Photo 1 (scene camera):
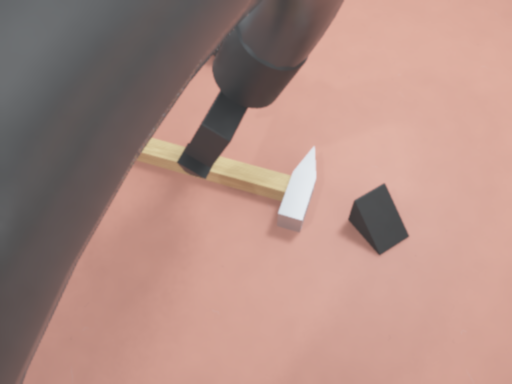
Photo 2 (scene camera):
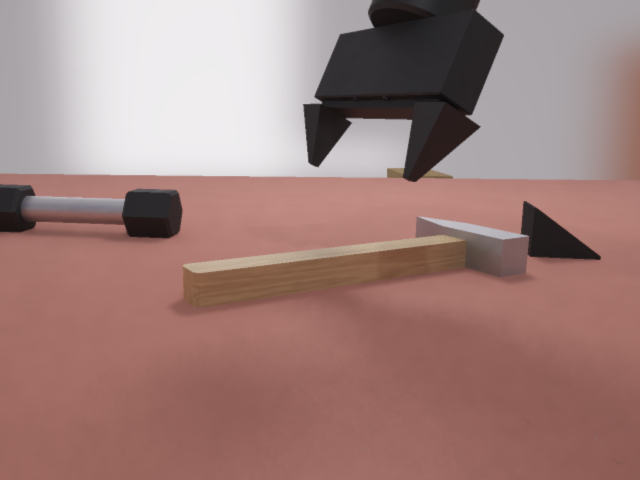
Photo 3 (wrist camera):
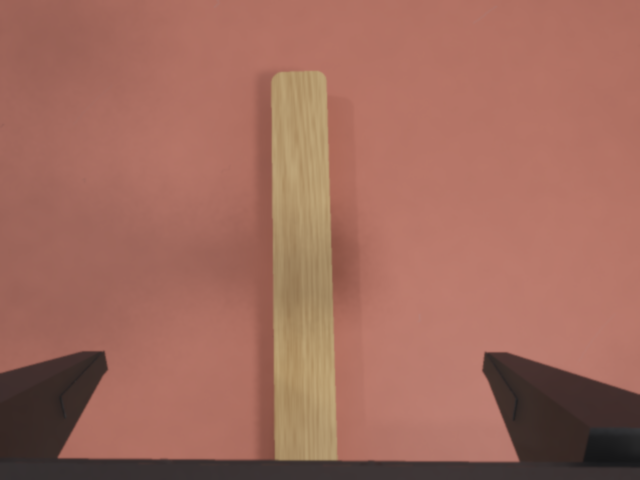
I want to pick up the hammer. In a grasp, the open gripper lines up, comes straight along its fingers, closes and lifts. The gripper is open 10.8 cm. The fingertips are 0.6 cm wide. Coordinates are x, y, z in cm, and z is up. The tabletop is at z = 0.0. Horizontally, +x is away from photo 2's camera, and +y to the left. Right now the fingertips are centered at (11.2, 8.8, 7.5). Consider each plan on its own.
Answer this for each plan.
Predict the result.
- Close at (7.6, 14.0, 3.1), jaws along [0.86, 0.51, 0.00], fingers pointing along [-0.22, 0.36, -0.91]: The fingers miss it, and close on air.
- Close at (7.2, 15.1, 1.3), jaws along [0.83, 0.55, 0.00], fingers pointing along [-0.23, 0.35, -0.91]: It swings in the fingers, since they grip too far from its center of mass.
